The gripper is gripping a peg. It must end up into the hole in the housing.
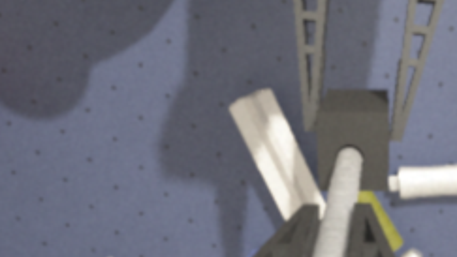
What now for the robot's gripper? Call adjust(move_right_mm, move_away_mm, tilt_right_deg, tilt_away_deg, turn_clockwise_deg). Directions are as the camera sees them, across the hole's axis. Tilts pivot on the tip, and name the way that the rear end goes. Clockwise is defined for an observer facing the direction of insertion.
adjust(0.0, 0.0, 0, 0, 0)
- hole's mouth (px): (349, 158)
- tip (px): (349, 160)
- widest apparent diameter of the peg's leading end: 25 px
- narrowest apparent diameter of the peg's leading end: 23 px
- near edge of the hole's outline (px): (351, 146)
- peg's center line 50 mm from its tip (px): (336, 231)
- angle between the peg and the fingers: 0°
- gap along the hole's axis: 1.1 mm
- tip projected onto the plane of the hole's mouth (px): (349, 158)
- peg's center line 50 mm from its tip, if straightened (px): (336, 231)
